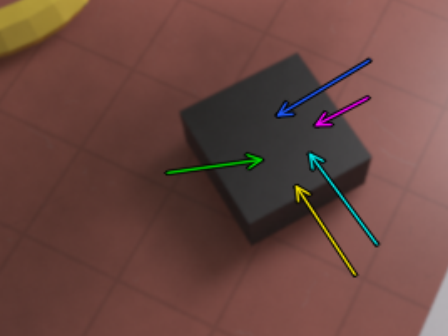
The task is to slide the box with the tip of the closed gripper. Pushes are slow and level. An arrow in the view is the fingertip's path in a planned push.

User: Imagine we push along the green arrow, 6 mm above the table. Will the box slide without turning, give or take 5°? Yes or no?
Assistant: Yes
